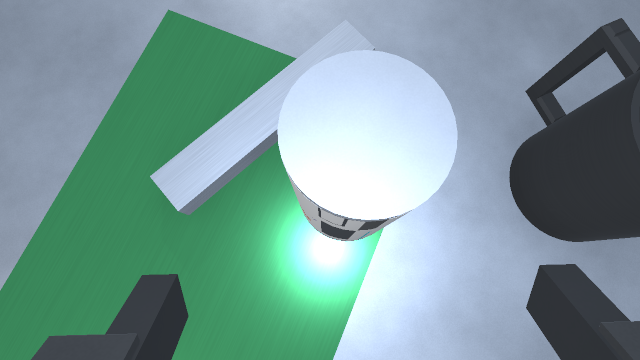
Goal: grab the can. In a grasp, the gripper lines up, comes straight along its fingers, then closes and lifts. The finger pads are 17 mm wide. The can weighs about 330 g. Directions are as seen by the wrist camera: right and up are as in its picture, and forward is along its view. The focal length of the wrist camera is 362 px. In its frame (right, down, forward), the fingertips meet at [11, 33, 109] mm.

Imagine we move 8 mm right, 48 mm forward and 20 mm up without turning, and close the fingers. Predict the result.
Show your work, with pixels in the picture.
Open fingertips: [243, 212] and [482, 205]
Their height above the table: 91 mm
Way in: clear.
The fingers overlap it by 23 mm from their tips.
They meet a corner or a slope.
That's too steep for friction to hold.
Answer: It slips out as the fingers close.

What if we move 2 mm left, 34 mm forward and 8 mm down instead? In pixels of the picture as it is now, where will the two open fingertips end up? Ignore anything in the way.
[212, 285] and [474, 278]

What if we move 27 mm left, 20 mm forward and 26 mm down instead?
[132, 346] and [422, 339]
